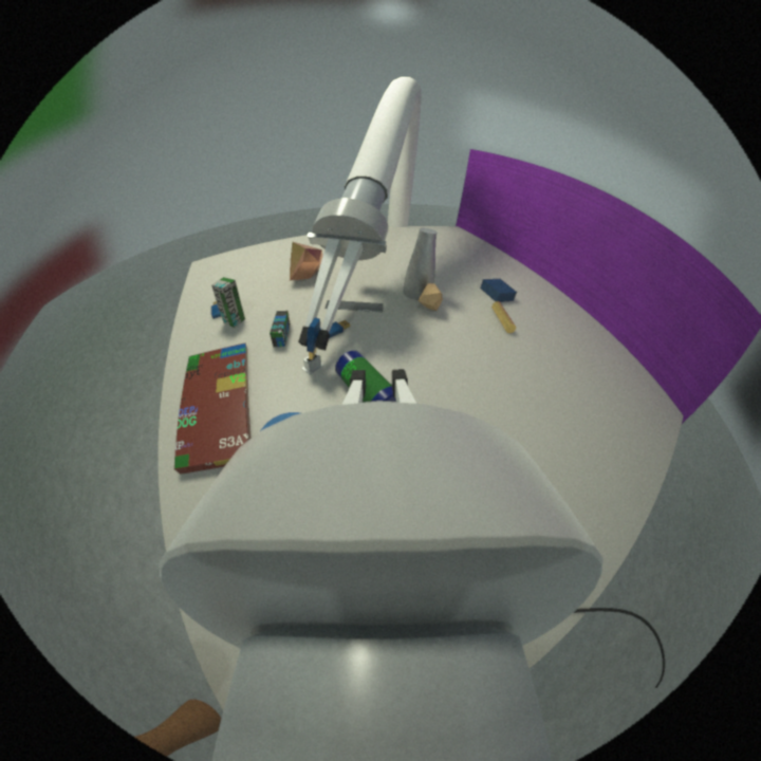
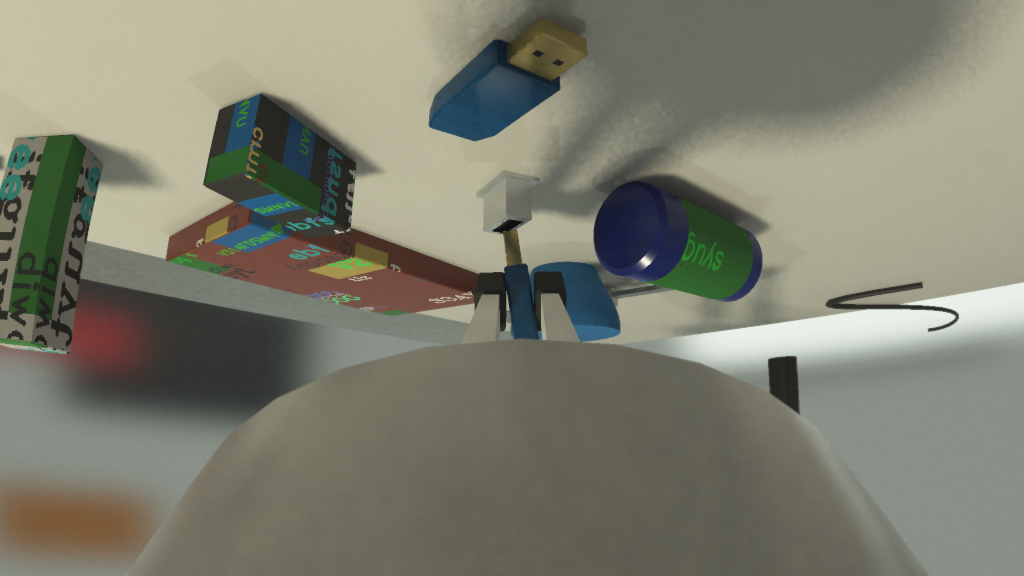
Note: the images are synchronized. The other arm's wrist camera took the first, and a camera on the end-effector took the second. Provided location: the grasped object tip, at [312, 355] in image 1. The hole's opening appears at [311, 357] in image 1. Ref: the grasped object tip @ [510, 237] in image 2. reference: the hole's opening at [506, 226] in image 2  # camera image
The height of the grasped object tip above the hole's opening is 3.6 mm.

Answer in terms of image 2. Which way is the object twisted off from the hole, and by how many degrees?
Counterclockwise, 29°
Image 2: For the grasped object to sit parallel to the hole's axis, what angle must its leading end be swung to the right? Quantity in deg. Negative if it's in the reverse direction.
8
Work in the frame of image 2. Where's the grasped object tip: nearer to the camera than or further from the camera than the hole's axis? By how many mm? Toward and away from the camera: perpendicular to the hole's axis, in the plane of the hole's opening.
0 mm
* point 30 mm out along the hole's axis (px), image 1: [309, 335]
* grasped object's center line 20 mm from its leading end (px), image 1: [313, 341]
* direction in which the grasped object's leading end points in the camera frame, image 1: [-0.20, 0.65, 0.74]
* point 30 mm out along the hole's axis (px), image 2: [507, 318]
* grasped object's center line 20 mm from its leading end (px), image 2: [519, 297]
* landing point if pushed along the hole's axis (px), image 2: [510, 226]
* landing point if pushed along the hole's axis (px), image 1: [312, 357]
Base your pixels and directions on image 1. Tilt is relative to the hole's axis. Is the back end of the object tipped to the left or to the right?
right
